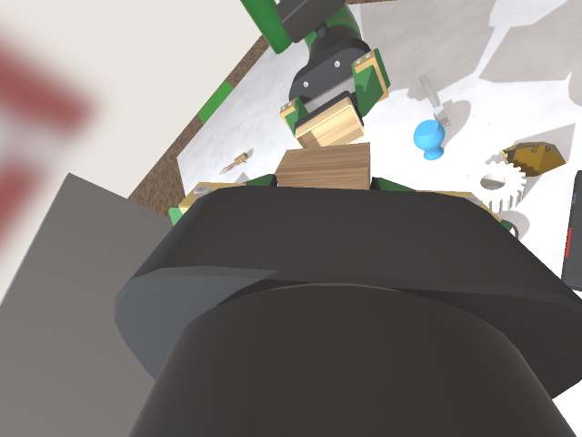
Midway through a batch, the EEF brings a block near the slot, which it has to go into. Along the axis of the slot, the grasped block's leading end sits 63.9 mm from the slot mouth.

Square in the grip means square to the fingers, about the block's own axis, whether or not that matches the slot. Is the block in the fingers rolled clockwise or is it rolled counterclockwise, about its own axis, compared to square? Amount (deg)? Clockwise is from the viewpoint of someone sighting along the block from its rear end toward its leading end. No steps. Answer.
12° counterclockwise

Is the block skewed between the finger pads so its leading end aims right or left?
Right

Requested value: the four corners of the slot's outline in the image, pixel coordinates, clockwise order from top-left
(296, 138), (350, 106), (363, 134), (312, 161)

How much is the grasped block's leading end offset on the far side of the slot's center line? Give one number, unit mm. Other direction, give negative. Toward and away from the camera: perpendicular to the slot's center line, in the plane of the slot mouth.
-18

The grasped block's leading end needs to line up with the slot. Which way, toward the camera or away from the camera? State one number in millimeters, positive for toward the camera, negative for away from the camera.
-18

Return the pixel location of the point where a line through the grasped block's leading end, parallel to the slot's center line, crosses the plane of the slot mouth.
(322, 116)

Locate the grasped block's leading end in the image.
(328, 165)

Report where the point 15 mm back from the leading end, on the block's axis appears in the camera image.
(324, 180)

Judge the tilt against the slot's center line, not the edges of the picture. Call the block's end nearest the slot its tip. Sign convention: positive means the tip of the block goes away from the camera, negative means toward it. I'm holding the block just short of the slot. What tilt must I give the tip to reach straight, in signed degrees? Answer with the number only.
-5

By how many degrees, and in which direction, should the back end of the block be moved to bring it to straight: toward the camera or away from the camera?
5°, away from the camera

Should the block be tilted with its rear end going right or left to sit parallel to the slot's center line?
Right

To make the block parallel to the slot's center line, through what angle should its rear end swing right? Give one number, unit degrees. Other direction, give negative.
+12

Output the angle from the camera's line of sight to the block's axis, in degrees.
33

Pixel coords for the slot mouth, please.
(329, 136)

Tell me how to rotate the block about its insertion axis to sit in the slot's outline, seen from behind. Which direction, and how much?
Counterclockwise, 20 degrees

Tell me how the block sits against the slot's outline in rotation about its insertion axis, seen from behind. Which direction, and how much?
Clockwise, 20 degrees

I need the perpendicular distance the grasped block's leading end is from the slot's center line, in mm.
18
